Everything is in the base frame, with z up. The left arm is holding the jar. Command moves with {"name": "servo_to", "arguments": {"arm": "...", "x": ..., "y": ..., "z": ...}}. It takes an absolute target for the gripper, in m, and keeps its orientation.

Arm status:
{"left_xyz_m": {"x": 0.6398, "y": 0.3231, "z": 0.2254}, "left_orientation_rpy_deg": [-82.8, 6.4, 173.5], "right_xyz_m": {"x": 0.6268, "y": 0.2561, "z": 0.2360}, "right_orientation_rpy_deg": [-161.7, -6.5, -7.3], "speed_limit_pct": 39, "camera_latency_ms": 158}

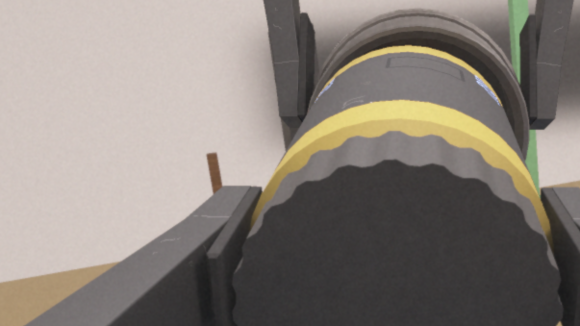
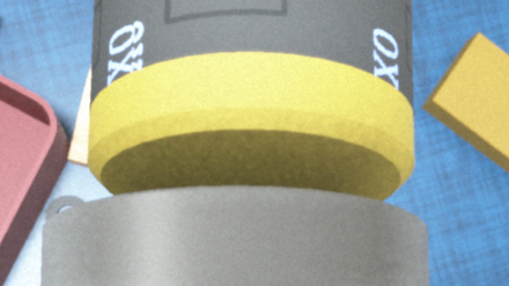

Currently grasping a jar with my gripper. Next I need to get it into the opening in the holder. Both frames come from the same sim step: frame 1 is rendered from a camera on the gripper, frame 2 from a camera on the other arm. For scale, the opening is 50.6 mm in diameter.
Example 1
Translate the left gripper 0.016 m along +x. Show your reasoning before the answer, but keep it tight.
Now at {"x": 0.6398, "y": 0.3231, "z": 0.2254}
Move by {"x": 0.0160, "y": 0.0000, "z": 0.0000}
x: 0.6398 + 0.0160 = 0.6558
y: 0.3231 + 0.0000 = 0.3231
z: 0.2254 + 0.0000 = 0.2254
Final answer: {"name": "servo_to", "arguments": {"arm": "left", "x": 0.6558, "y": 0.3231, "z": 0.2254}}
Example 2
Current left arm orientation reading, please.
[-82.8, 6.4, 173.5]
